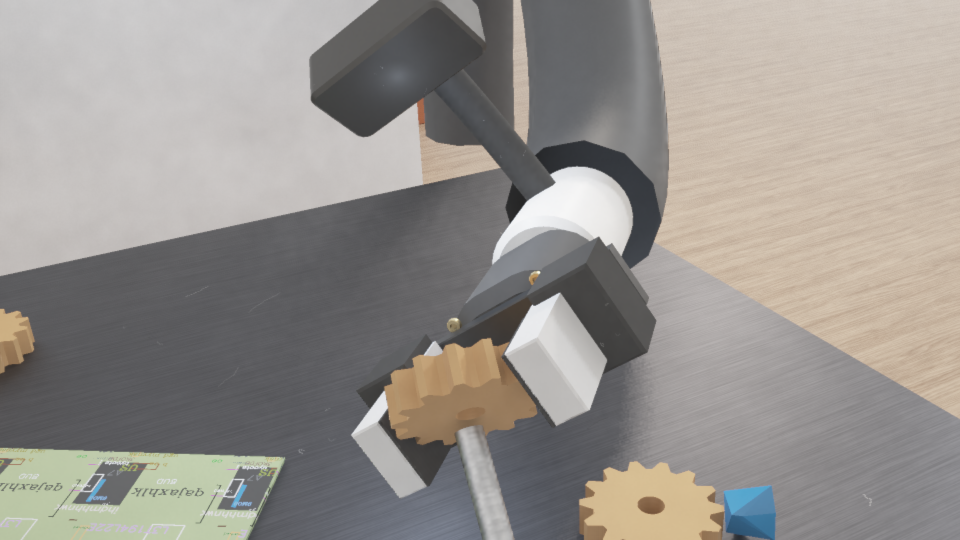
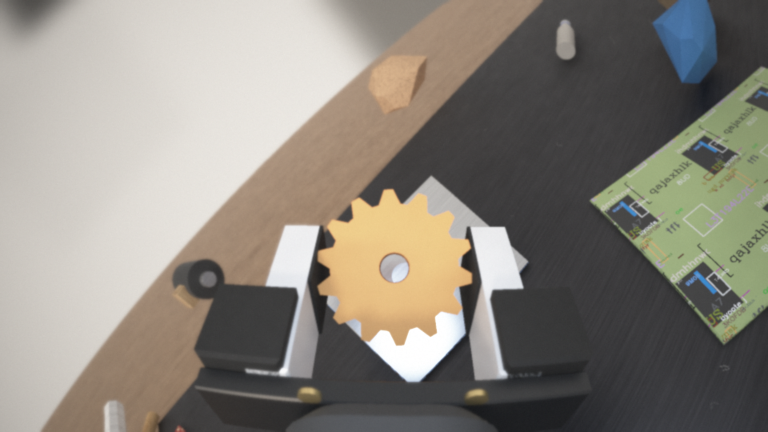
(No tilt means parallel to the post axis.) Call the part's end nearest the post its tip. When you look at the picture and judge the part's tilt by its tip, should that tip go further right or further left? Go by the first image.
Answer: The tip should go further right.
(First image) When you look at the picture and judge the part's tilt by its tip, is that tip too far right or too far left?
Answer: The tip is too far left.
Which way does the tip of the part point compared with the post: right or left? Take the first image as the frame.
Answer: Left
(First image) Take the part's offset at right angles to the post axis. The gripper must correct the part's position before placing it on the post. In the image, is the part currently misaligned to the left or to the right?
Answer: To the right
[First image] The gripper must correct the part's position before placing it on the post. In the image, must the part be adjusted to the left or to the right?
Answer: To the left
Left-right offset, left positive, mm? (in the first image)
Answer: -2 mm
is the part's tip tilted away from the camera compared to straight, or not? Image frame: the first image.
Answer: no
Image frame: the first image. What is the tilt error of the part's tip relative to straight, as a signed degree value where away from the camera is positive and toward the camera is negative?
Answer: -9°
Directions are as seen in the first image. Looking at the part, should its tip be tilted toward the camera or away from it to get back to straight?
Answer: away
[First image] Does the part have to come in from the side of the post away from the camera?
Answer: No
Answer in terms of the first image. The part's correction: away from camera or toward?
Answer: Away from the camera.
